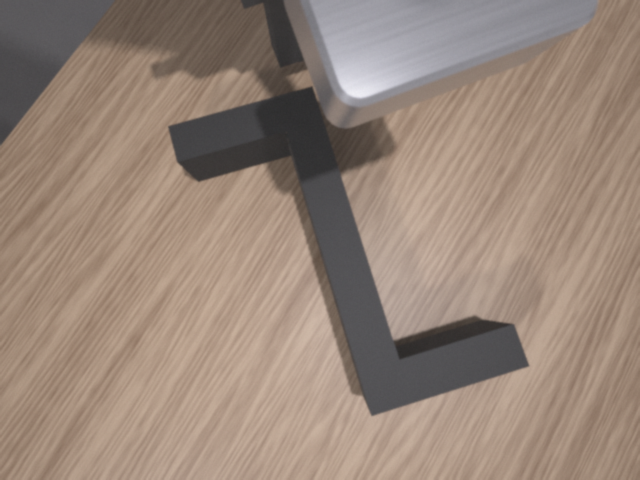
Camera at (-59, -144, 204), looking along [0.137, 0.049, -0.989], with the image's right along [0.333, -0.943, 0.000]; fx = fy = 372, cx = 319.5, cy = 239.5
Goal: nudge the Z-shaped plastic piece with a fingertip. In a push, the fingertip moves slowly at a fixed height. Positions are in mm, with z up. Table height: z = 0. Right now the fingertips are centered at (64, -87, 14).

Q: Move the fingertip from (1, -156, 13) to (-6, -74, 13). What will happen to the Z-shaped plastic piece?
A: It slides, and turns counterclockwise by about 30° (seen from above).
